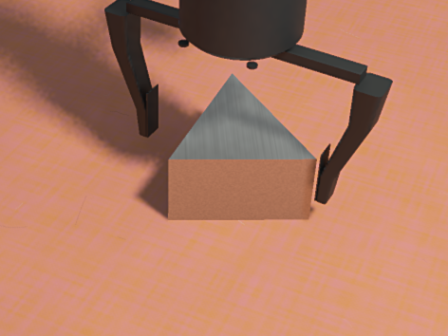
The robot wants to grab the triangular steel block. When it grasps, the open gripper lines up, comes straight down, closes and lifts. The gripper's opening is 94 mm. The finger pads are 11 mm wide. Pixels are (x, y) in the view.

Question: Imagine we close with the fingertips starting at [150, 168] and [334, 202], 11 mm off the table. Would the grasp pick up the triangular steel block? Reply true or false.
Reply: true
